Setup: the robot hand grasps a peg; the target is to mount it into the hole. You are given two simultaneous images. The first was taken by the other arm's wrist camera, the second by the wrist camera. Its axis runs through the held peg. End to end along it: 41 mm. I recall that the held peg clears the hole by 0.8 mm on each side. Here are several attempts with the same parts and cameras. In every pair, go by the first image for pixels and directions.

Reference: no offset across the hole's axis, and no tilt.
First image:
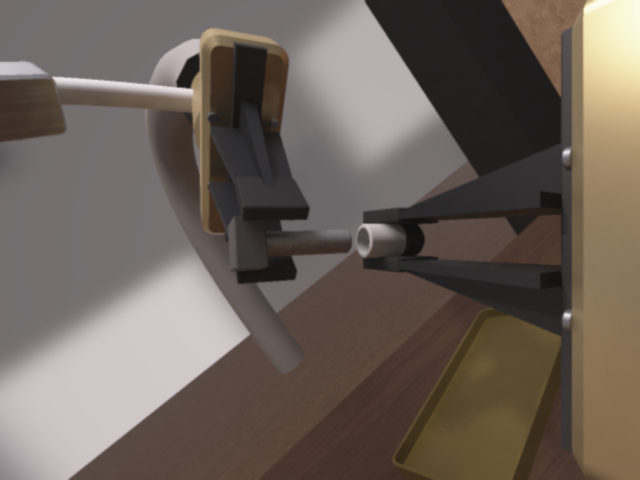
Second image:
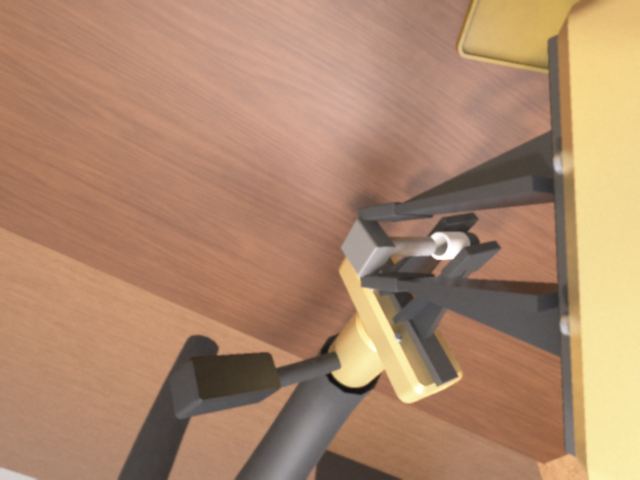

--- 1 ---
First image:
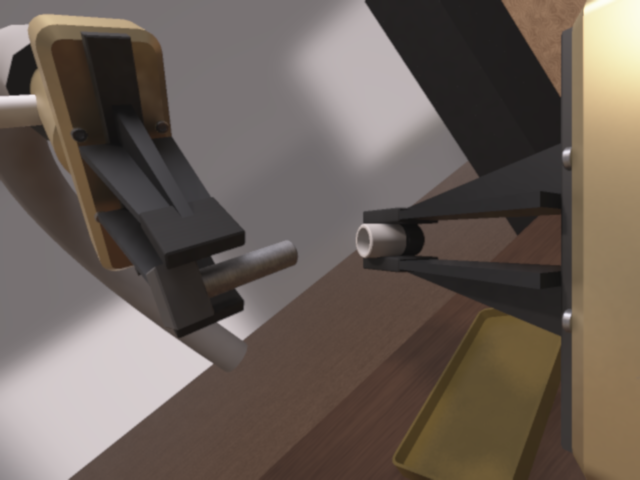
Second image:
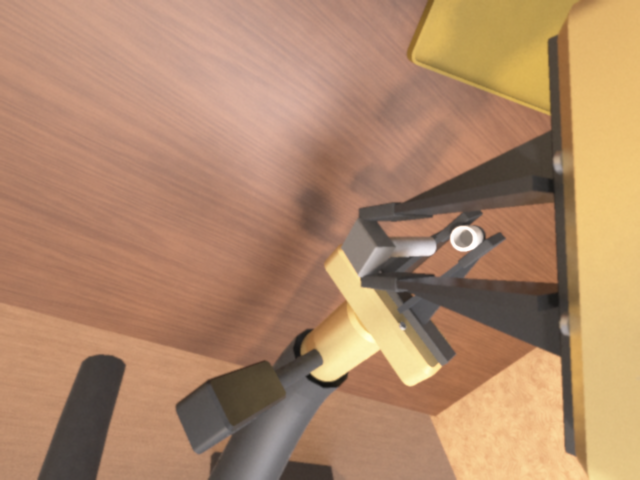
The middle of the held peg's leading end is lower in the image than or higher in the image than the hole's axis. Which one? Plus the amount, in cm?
Lower, 0.3 cm
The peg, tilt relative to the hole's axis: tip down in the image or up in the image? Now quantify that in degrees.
Up, 15.0 deg
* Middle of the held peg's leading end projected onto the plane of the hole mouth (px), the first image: (371, 248)
